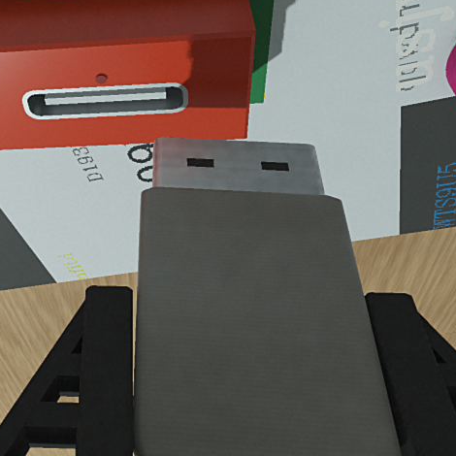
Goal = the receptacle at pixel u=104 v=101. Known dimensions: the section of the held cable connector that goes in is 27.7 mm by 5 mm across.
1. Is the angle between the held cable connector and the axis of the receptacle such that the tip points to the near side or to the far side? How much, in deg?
Near side, 3°
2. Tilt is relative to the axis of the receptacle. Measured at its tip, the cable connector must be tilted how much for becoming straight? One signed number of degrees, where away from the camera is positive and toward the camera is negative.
+3°
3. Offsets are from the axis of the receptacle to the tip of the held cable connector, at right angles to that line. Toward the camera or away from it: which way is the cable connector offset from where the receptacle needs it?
Away
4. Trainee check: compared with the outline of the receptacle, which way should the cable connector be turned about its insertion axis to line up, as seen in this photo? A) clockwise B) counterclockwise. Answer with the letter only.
B
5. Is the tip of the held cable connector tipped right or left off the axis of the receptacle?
Right
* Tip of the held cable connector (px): (232, 148)
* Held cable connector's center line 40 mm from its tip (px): (256, 391)
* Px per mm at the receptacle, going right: 5.5
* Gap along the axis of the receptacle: 8.2 mm
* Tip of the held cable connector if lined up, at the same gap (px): (102, 134)
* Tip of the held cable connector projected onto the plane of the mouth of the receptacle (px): (227, 115)
